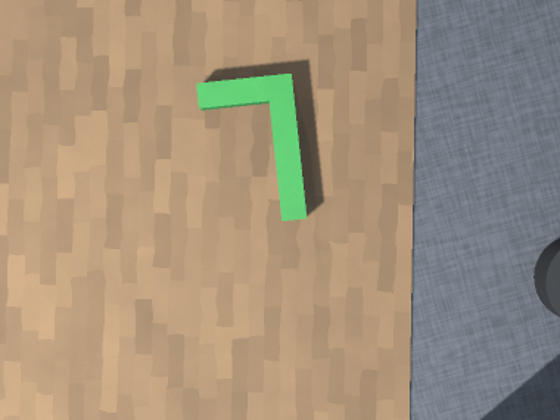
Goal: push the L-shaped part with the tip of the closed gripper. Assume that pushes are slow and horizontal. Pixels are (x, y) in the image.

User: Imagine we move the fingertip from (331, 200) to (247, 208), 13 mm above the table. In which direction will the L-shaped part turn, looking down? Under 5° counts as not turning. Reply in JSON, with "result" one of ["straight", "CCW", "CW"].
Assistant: {"result": "CW"}
